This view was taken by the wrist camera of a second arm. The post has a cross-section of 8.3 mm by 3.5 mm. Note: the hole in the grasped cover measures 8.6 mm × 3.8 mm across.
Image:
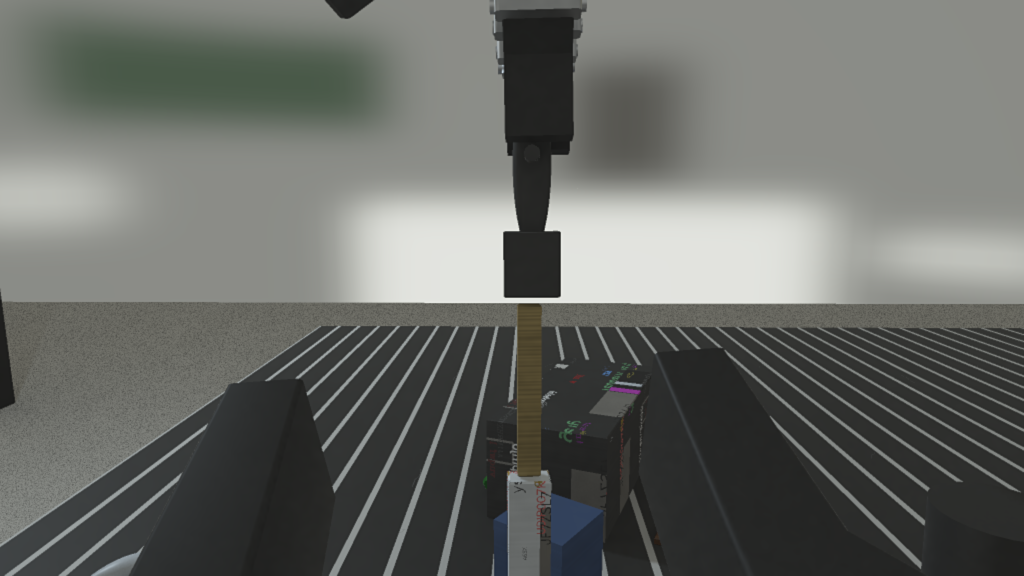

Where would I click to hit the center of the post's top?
[529, 303]
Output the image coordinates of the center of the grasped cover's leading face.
[532, 295]
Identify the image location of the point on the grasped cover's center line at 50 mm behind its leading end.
[531, 148]
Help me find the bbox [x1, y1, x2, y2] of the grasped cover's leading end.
[503, 292, 561, 297]
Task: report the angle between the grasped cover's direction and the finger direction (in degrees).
8°
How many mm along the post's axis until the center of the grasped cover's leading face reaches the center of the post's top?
2.2 mm
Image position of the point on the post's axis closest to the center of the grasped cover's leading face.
[529, 297]
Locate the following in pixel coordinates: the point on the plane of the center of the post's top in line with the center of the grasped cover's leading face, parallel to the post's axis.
[532, 301]
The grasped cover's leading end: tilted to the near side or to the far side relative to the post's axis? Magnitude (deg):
near side, 2°
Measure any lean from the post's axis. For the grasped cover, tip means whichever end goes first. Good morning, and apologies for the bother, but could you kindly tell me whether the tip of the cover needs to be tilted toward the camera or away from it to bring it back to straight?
Away
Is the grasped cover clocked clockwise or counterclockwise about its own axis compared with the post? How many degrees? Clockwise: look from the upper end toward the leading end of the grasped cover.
clockwise, 5°
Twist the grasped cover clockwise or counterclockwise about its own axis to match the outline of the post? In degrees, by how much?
counterclockwise, 5°
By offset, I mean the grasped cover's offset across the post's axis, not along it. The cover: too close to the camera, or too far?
Too far
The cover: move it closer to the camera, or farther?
Closer
